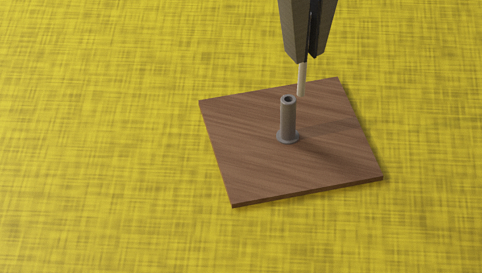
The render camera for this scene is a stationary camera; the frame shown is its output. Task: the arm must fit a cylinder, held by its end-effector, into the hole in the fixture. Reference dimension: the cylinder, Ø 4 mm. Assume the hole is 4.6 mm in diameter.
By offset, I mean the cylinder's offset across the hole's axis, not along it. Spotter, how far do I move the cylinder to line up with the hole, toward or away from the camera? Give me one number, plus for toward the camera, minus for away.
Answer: -8 mm

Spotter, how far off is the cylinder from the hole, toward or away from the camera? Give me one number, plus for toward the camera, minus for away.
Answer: +8 mm

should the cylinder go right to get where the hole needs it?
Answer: no

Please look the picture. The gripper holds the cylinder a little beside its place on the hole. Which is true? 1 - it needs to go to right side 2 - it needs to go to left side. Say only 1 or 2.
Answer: 2

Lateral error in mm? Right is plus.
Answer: 6 mm
